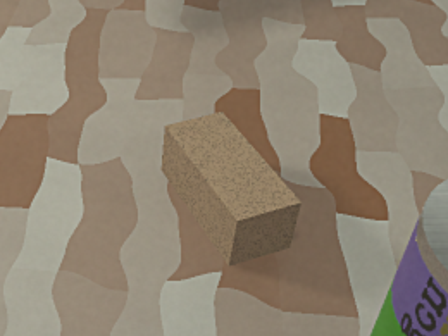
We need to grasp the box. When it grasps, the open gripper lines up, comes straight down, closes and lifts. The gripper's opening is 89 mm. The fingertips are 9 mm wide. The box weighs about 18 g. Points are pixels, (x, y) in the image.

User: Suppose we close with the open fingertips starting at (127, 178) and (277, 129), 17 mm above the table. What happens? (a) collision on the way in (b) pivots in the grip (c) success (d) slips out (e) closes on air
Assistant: c
